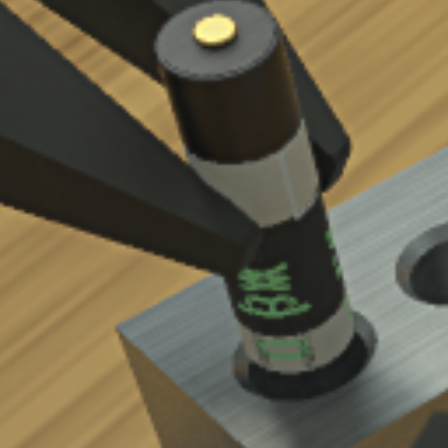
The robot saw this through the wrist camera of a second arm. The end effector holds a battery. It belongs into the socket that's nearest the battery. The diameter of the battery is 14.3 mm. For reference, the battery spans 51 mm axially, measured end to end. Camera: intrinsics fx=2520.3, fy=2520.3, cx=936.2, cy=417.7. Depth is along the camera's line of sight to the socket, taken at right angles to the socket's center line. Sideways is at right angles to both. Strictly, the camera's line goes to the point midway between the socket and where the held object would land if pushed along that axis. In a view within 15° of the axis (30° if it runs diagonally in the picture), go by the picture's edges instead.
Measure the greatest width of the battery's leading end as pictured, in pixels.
113
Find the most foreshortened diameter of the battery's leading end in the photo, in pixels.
78
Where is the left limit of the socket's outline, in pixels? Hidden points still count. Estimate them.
(245, 369)
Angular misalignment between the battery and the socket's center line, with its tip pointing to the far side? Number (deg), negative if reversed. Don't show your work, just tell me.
7.0
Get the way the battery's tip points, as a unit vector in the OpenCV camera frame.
[0.00, 0.65, 0.76]
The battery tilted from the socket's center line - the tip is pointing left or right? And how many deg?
1.5° left
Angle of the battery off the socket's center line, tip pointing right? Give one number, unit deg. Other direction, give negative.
-1.5
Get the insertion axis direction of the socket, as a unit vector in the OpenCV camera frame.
[0.07, 0.73, 0.68]
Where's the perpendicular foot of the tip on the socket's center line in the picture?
(298, 330)
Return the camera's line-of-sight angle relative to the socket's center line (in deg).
51.1
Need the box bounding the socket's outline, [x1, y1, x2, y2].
[245, 313, 364, 392]
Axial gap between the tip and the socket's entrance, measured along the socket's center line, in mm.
4 mm
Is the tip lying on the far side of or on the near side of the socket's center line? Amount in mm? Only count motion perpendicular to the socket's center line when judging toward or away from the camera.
1 mm to the near side
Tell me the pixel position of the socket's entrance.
(304, 352)
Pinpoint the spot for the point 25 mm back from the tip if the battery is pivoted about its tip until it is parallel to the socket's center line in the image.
(250, 181)
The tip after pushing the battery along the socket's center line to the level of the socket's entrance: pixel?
(306, 354)
